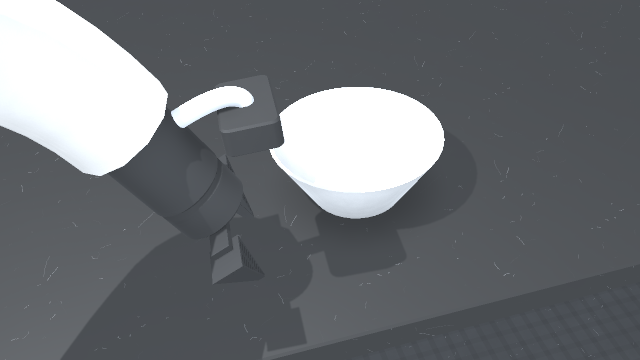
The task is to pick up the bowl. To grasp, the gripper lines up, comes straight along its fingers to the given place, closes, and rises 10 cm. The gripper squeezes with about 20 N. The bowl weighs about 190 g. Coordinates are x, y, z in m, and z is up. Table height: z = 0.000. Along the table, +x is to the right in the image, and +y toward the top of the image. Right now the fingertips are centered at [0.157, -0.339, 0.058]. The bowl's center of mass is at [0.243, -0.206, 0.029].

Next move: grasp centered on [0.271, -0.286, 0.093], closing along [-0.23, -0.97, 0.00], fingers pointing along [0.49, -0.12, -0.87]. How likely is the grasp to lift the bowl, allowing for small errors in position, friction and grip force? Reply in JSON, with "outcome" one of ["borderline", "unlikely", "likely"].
{"outcome": "unlikely"}
